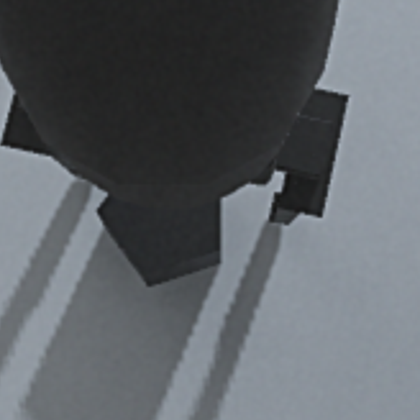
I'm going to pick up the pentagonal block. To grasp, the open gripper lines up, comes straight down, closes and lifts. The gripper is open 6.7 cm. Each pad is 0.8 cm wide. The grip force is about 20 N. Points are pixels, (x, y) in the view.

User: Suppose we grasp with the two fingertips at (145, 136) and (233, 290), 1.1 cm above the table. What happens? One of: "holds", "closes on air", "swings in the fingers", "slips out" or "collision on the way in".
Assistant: holds
